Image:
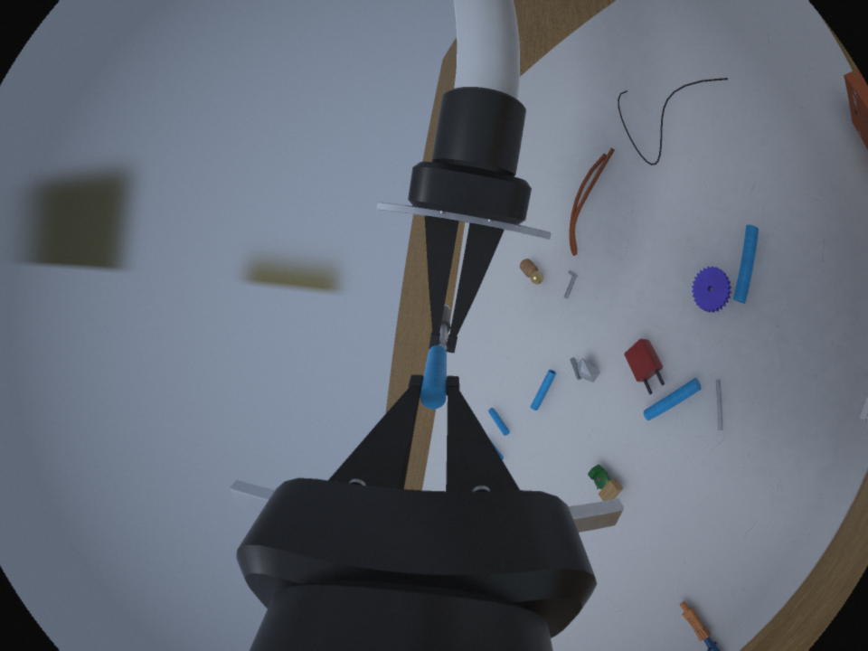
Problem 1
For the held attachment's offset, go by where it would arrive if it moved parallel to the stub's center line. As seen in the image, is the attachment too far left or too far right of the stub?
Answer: Too far left
